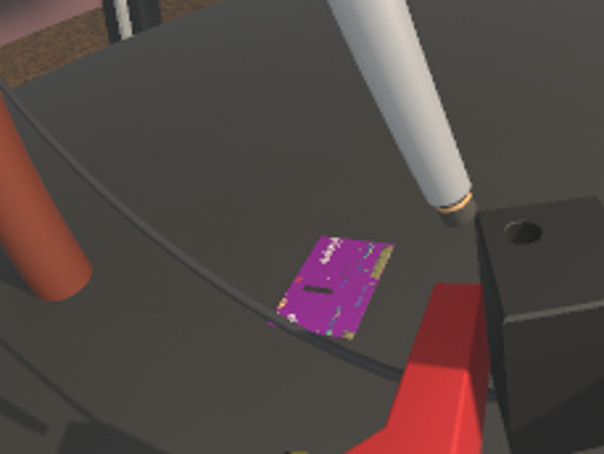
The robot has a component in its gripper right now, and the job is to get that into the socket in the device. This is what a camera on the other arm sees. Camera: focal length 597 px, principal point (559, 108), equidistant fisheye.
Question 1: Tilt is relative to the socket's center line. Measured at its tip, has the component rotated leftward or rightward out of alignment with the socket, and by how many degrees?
Rightward, 16°
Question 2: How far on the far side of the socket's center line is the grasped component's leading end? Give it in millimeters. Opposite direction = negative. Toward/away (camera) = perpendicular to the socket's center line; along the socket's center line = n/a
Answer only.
-2.7
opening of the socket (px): (522, 232)
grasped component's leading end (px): (459, 215)
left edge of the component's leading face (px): (442, 220)
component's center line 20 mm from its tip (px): (412, 109)
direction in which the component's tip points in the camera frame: [0.27, 0.85, 0.45]
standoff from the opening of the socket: 6.2 mm
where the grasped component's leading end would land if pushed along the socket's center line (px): (462, 245)
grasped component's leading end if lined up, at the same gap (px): (522, 202)
